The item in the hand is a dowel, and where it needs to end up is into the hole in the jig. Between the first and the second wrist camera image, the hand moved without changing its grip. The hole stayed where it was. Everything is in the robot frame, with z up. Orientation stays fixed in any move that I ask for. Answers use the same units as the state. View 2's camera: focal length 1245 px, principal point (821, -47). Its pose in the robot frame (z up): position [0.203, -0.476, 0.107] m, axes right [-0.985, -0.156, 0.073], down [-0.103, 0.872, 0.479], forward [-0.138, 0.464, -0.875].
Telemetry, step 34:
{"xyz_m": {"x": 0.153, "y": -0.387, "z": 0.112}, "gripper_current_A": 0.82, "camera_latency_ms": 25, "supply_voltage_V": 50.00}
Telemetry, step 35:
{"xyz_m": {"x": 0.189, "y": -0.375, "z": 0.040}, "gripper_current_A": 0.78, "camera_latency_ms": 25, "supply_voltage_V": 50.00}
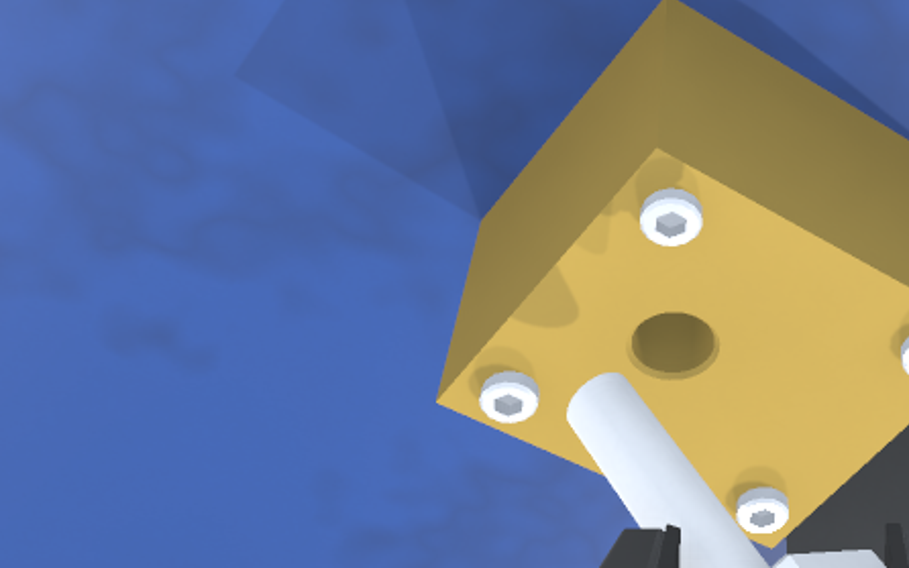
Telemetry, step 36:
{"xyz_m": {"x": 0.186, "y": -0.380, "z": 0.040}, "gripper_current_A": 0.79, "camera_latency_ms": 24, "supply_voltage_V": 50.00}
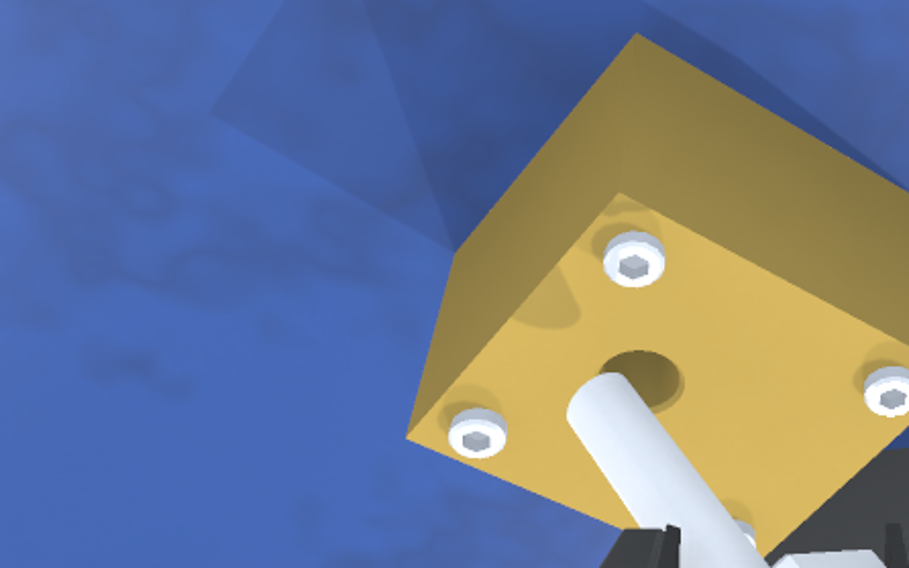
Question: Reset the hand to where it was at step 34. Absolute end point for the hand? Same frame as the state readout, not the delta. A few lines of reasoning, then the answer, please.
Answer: Now at {"x": 0.186, "y": -0.380, "z": 0.040}
Move by {"x": -0.033, "y": -0.007, "z": 0.072}
x: 0.186 - 0.033 = 0.153
y: -0.380 - 0.007 = -0.387
z: 0.040 + 0.072 = 0.112
Final answer: {"x": 0.153, "y": -0.387, "z": 0.112}
